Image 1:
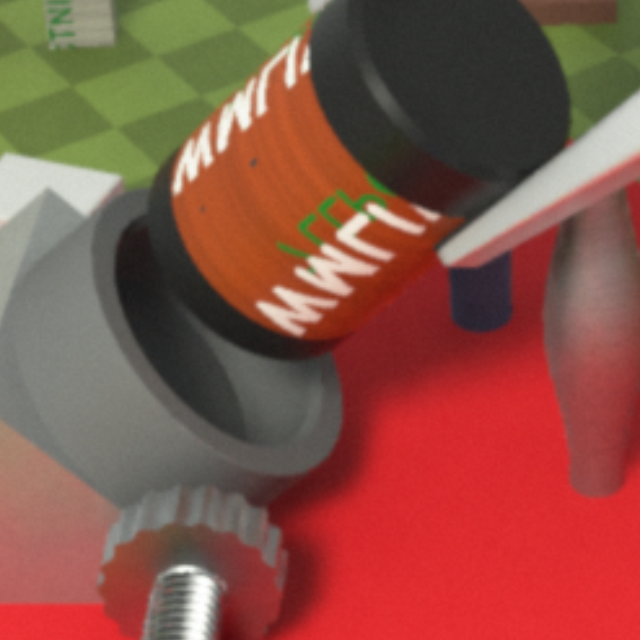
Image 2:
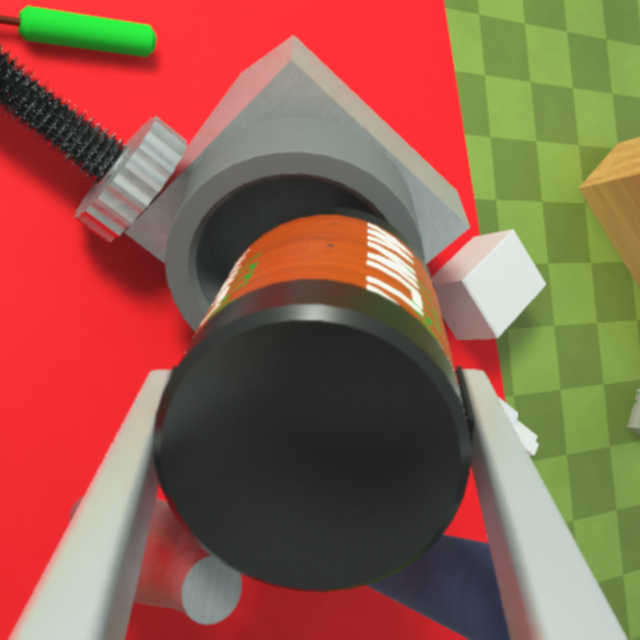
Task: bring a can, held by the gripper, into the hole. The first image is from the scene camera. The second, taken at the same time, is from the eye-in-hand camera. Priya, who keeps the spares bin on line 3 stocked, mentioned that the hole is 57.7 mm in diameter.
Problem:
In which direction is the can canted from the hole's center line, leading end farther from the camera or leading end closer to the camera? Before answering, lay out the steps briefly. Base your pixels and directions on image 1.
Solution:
If it were straight, the can would be seen about 60° from end-on
It's seen about 45° from end-on
Its rear end leans 60 - 45 = 15° closer to the camera, so its leading end points farther from the camera
=> farther

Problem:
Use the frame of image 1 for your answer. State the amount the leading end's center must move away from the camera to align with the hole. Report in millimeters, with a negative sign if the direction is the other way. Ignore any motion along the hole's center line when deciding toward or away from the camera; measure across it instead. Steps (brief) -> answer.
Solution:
Image 1: leading end at (254,250), hole at (220,327)
Image 2: leading end at (331,306), hole at (294,271)
Let g be the gap along the axis, d the offset away from image 1's camera, and s the offset downward in image 1
s ≈ -8.6 mm
In image 1 it looks 16.0 mm out along the axis: 0.85 g + 0.53 d = 16.0
In image 2 it looks 9.1 mm out along the axis: 0.52 g + 0.77 d + 0.38 s = 9.1
Solving: g = 15.2 mm, d = 5.8 mm
=> -5.8
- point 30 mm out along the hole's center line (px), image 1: (314,252)
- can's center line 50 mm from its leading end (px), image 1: (381,136)
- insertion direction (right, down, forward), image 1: [-0.73, 0.59, 0.33]
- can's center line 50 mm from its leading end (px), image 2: (319,384)
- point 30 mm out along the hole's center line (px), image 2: (292,331)
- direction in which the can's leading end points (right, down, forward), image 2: [0.07, -0.26, 0.96]
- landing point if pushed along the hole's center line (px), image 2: (330,277)
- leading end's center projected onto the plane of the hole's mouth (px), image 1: (207,288)
